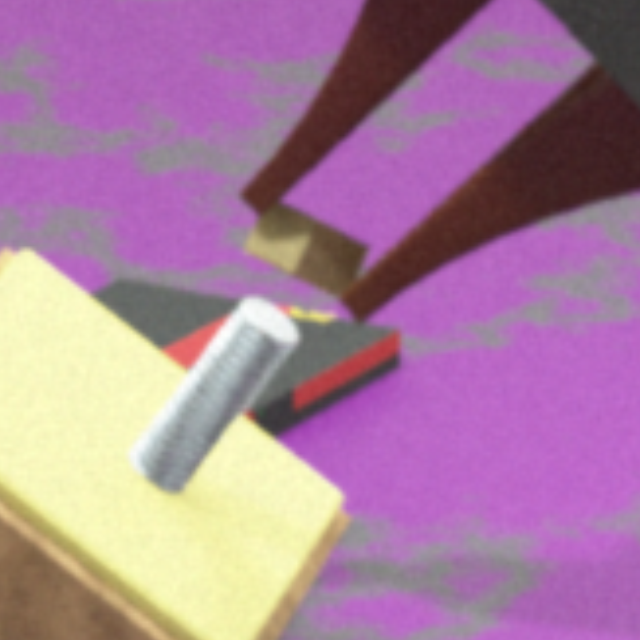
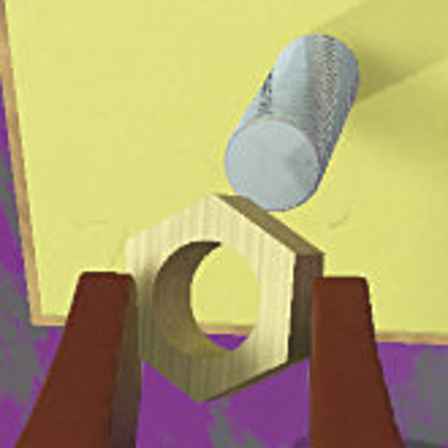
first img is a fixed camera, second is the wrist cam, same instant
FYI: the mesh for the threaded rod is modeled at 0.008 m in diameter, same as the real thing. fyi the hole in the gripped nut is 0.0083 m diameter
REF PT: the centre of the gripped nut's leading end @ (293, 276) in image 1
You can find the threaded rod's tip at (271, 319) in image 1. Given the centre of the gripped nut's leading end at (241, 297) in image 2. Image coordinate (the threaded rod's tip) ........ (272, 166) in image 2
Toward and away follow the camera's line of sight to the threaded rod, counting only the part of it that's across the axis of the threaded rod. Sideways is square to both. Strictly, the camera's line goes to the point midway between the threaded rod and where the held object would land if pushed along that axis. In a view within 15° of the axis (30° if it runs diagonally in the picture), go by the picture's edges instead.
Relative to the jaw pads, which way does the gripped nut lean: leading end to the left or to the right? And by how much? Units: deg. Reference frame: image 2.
20.2° right
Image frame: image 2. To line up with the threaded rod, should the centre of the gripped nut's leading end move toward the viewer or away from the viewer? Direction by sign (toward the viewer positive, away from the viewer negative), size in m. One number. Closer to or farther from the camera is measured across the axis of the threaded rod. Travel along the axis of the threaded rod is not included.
0.007
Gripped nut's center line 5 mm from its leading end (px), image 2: (215, 298)
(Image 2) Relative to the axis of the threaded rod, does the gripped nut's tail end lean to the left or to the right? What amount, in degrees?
19.6° left
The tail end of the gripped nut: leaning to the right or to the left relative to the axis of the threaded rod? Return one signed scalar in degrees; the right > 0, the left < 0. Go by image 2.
-19.6
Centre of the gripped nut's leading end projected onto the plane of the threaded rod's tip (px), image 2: (262, 250)
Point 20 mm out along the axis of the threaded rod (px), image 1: (370, 190)
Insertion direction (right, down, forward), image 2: [0.20, -0.50, 0.84]
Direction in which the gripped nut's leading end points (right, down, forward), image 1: [-0.45, 0.89, -0.10]
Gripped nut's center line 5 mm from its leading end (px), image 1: (313, 236)
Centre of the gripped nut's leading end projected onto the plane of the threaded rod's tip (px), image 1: (250, 333)
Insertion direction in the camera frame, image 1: [-0.54, 0.78, 0.31]
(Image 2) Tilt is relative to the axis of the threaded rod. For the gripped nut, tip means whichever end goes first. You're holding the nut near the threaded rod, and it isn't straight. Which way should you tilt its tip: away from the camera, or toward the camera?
toward
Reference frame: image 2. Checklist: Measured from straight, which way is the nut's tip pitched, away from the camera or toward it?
The tip is pitched 15.9° away from the camera.
